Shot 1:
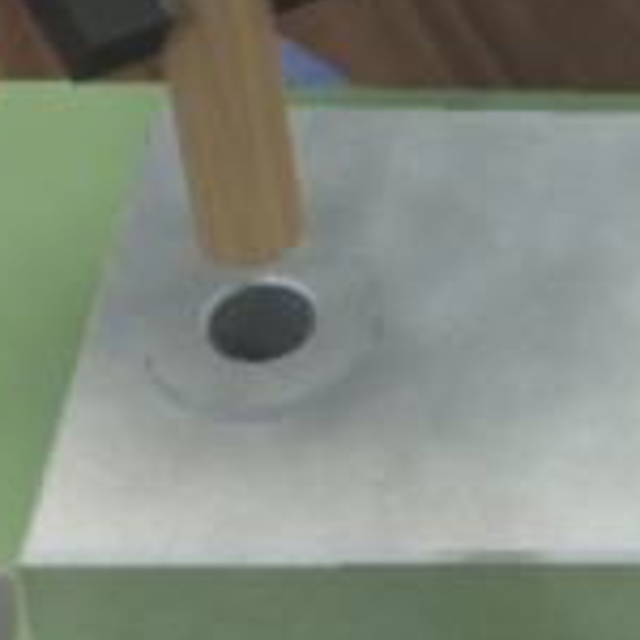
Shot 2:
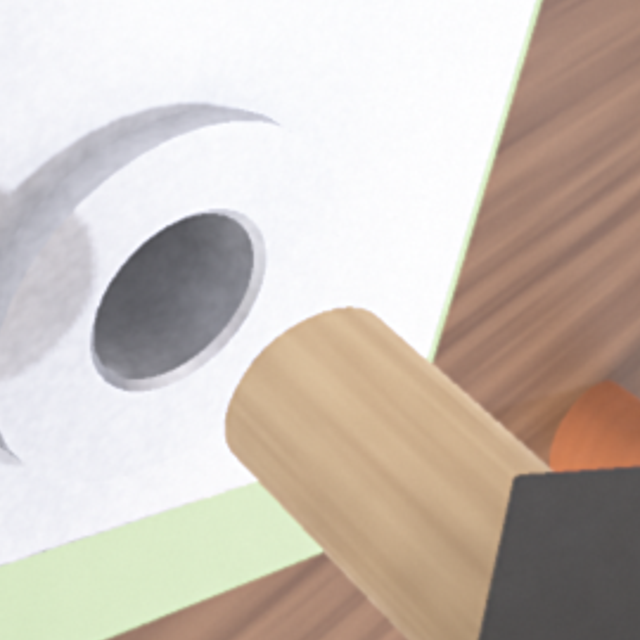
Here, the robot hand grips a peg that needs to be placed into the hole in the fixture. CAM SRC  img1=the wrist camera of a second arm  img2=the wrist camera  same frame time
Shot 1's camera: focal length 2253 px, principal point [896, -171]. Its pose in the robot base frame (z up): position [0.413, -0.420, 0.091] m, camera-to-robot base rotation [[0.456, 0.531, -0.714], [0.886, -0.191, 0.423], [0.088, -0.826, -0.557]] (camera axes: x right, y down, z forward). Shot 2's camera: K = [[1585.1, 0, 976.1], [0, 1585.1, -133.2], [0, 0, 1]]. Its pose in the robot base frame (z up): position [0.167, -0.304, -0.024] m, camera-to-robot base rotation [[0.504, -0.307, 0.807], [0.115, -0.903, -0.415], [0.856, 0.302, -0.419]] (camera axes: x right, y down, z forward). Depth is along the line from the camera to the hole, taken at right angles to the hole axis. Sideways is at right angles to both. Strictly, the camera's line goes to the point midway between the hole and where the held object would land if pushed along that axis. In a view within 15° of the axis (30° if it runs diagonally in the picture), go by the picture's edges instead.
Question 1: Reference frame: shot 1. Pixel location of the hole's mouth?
[261, 318]
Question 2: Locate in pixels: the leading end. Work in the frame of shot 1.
[252, 240]
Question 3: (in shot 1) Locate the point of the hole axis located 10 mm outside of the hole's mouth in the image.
[255, 257]
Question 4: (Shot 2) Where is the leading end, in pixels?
[302, 378]
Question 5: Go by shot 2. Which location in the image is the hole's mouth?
[182, 299]
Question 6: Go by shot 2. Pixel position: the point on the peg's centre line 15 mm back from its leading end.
[435, 507]
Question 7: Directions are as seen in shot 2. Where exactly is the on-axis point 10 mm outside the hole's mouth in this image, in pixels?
[277, 360]
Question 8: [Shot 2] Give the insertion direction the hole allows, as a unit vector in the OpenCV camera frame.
[-0.86, -0.30, 0.42]
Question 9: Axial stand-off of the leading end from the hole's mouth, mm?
12.6 mm
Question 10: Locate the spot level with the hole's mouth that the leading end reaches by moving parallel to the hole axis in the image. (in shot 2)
[182, 301]
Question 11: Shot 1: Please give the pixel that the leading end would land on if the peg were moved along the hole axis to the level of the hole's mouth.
[260, 318]
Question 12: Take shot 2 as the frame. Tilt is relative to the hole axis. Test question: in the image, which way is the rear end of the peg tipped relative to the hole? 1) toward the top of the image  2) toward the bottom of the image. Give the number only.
2
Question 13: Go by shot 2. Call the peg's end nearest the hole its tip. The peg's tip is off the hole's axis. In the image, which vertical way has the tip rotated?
Up
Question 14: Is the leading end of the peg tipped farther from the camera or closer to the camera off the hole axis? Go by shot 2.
farther
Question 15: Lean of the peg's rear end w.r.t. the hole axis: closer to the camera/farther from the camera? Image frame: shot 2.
closer
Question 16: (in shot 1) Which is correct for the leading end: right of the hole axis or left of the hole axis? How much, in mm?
0.1 mm left
